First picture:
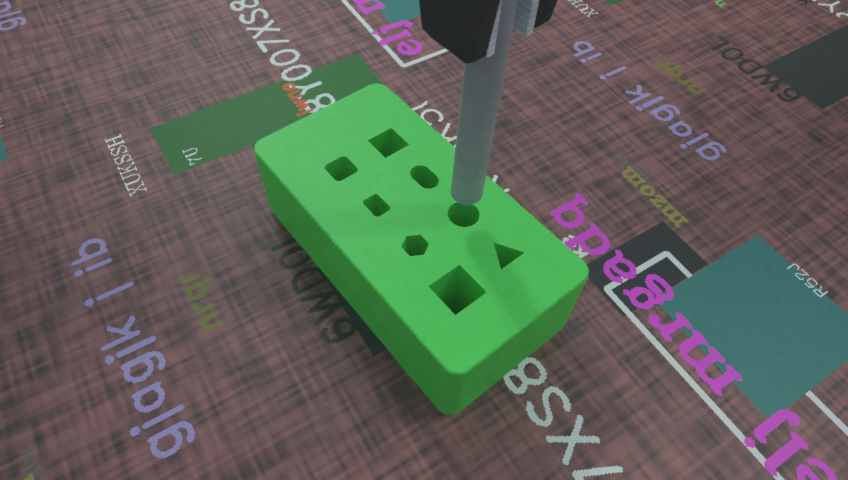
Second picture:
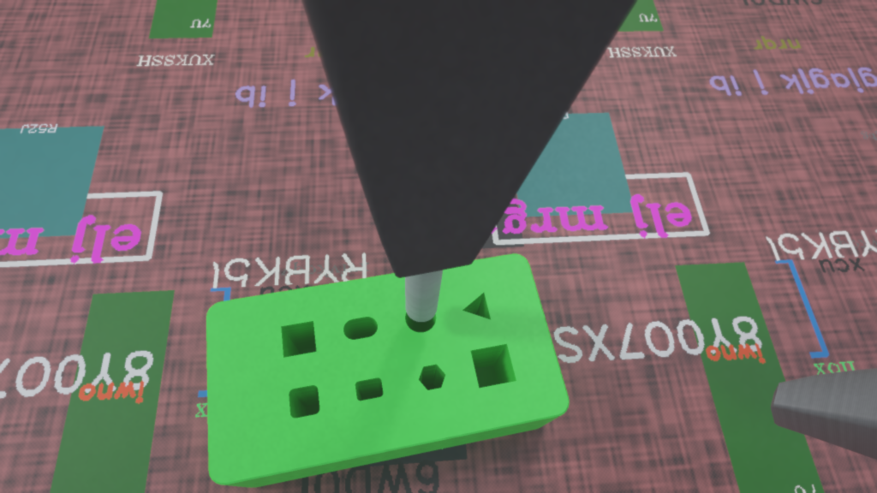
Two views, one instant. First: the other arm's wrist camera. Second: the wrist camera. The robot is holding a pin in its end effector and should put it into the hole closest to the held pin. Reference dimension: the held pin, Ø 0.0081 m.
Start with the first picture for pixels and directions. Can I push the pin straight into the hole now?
Yes. It's lined up and straight, so slide it straight in.
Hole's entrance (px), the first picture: (463,213)
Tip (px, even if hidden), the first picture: (466,193)
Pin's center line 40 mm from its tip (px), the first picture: (485,62)
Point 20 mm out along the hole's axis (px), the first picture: (470,161)
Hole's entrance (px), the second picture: (420,317)
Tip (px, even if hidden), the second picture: (421,307)
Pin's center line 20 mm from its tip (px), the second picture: (423,277)
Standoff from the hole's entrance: 8.5 mm
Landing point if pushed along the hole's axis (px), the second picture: (420,317)
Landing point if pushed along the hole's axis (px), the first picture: (463,214)
